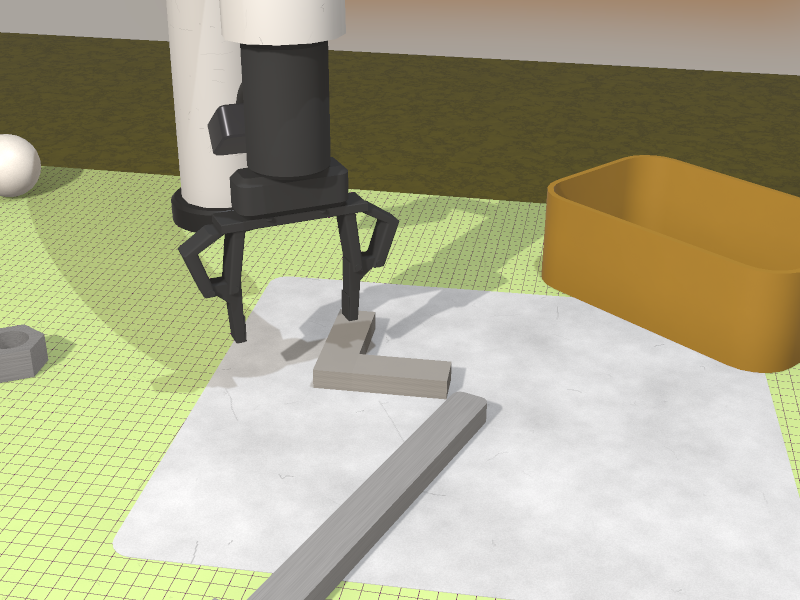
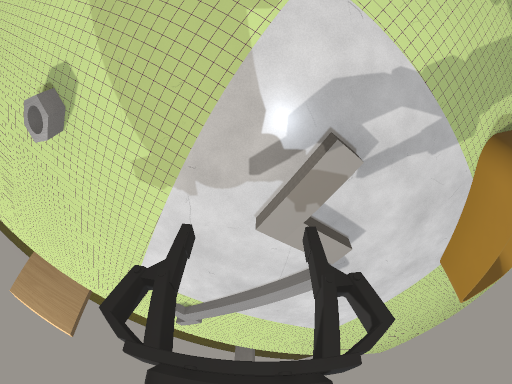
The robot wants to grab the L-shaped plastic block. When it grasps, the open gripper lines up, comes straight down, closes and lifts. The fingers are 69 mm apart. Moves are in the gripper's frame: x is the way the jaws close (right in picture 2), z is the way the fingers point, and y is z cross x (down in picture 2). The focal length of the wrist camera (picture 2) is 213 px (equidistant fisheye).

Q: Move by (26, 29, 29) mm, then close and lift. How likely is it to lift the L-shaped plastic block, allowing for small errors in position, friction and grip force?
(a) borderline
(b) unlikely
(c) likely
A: b

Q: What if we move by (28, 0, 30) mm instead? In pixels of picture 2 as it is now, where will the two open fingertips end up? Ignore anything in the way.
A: (241, 202) and (333, 203)

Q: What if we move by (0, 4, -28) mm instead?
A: (184, 271) and (309, 275)

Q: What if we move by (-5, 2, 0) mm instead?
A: (186, 232) and (294, 235)

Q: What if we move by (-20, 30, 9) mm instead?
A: (179, 248) and (268, 252)
